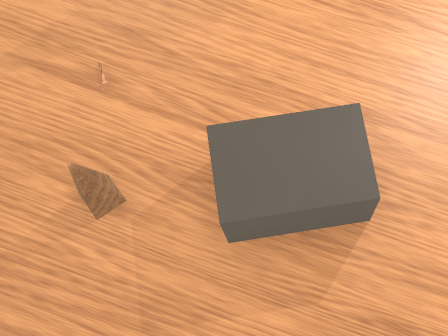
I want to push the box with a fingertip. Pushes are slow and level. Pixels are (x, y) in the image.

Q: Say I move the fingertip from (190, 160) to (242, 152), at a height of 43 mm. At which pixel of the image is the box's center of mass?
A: (291, 175)

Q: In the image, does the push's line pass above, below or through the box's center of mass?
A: Above it

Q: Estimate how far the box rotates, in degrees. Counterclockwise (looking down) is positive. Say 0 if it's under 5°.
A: -10
